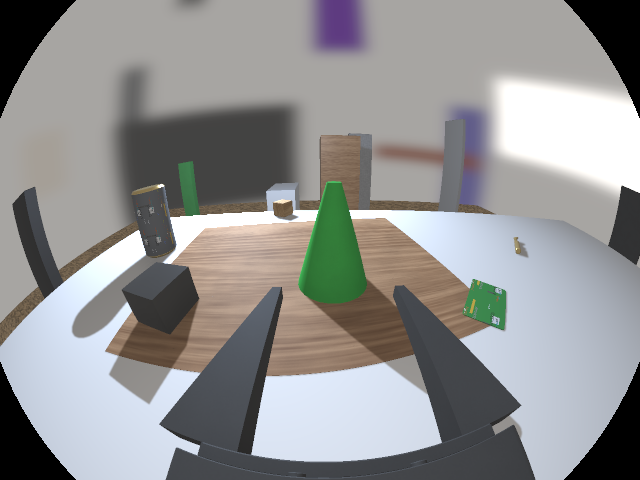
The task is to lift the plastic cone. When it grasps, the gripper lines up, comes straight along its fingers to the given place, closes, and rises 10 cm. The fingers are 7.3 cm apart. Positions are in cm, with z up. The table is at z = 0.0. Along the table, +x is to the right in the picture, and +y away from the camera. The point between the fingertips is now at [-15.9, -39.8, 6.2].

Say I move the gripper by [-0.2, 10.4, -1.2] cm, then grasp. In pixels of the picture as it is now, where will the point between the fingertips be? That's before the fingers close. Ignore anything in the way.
[329, 243]

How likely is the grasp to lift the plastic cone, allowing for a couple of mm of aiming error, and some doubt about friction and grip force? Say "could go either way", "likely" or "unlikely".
likely
